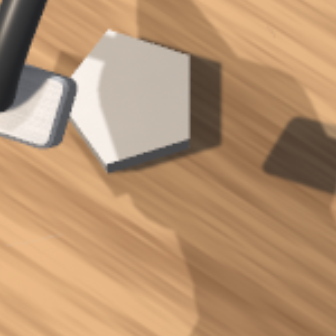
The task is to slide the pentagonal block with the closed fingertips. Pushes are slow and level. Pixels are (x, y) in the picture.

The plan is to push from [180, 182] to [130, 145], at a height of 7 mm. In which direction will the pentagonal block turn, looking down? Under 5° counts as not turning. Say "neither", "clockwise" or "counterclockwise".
clockwise
